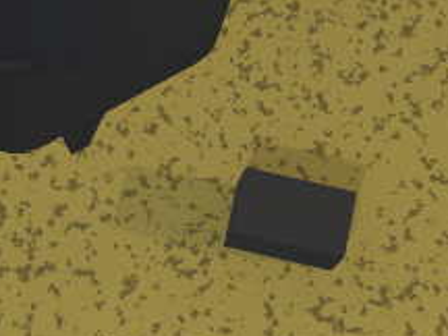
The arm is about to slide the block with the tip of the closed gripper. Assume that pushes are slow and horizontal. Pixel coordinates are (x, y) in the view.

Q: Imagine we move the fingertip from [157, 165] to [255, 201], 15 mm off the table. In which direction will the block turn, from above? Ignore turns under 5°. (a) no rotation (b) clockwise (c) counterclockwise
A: a
